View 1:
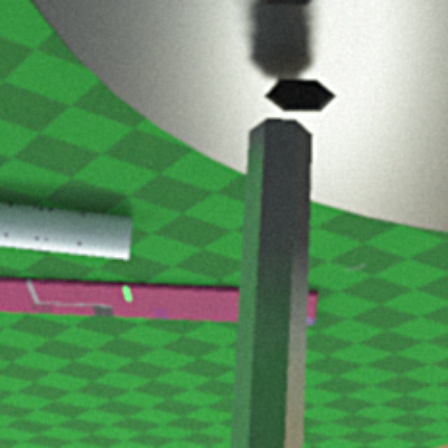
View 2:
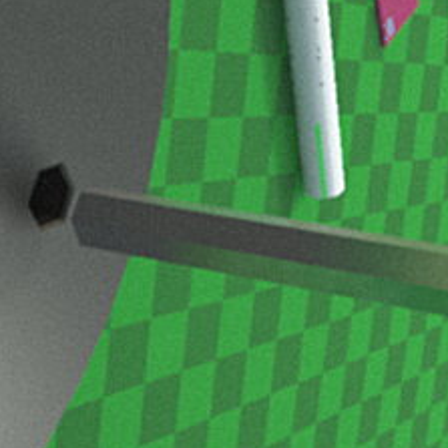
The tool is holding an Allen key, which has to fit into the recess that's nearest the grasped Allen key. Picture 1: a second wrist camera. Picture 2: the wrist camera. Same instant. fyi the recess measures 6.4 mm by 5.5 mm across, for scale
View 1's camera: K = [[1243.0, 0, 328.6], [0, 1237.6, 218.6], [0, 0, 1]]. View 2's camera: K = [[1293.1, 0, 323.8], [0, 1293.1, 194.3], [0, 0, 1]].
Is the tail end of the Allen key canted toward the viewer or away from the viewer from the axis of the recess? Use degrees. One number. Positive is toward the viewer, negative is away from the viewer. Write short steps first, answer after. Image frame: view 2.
If it were straight, the Allen key would be seen about 53° from end-on
It's seen about 55° from end-on
Its tail end leans 55 - 53 = 2° away from the viewer, so its tip points toward the viewer
Answer: -2

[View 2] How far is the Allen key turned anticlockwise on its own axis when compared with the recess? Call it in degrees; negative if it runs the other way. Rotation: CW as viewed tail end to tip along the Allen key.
-6

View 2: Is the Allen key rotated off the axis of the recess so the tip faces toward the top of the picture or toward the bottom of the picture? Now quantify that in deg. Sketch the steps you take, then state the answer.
Tip at (87, 215)
30 mm back along its center line: (372, 267)
If it were straight, that would be at (366, 276)
The difference has a component of 10.6 px toward the top of the picture
At about 11.65 px/mm, that's 10.6 / 11.65 = 0.9 mm
Its tail end leans asin(0.9 / 30) = 2° that way, so its tip points toward the bottom of the picture
Answer: Down, 2 degrees

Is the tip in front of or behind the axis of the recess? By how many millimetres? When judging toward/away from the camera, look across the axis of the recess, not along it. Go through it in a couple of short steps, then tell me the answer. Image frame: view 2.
View 2: tip at (87, 215), recess at (52, 196)
View 1: tip at (281, 129), recess at (300, 96)
Let g be the gap along the axis, d the offset away from view 2's camera, and s the offset downward in view 2
s ≈ 1.1 mm
In view 2 it looks 3.7 mm out along the axis: 0.79 g + 0.62 d = 3.7
In view 1 it looks -1.7 mm across the axis (right is positive): -0.72 d - 0.69 s = -1.7
Solving: g = 3.7 mm, d = 1.3 mm
Answer: Behind, 1.3 mm
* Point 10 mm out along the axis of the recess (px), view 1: (296, 189)
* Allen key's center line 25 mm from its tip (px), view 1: (269, 386)
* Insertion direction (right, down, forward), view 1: [0.03, -0.90, 0.43]
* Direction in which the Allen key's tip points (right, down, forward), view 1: [0.03, -0.92, 0.40]
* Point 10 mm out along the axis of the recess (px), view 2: (136, 214)
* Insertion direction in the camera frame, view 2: [-0.88, -0.17, 0.45]
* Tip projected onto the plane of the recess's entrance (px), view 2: (57, 209)
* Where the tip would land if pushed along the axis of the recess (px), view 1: (282, 96)

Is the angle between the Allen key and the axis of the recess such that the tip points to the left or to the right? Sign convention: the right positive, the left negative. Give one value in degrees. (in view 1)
0
